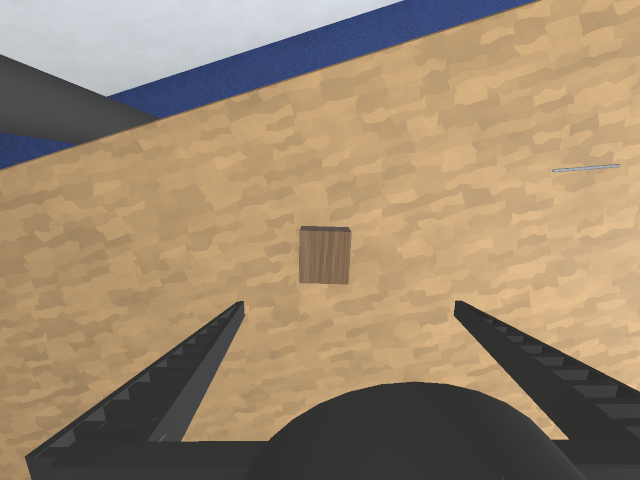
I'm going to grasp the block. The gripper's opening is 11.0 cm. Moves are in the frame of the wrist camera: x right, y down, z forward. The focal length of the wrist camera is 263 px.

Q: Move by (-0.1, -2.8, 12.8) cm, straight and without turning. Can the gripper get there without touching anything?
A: No

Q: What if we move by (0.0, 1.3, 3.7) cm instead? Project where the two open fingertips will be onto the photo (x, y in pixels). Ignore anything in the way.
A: (260, 314) and (425, 313)

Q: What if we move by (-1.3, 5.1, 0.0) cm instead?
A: (218, 405) and (429, 404)
